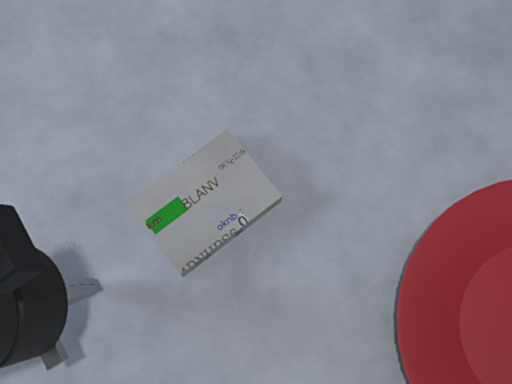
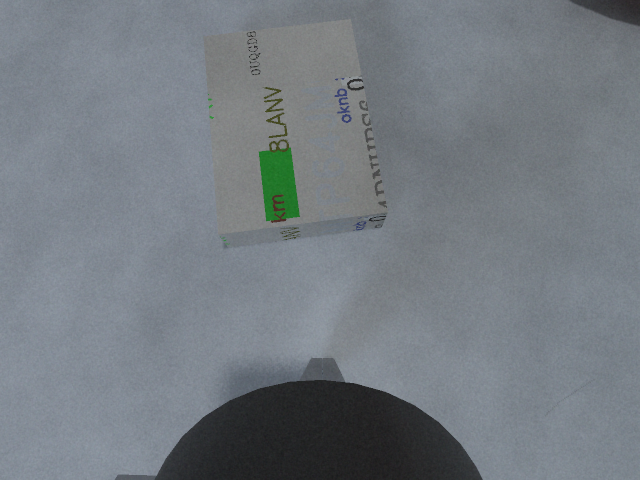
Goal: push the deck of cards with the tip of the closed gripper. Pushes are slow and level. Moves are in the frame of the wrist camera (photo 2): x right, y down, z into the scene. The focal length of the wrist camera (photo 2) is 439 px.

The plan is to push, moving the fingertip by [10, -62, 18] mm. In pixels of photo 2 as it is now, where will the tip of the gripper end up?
[347, 201]

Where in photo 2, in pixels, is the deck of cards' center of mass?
[291, 130]

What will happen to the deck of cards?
It slides, and turns counterclockwise by about 10° (seen from above).

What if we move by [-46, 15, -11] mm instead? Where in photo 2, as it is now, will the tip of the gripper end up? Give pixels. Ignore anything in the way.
[186, 421]

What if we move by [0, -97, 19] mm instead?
[322, 114]

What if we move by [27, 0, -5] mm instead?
[400, 371]
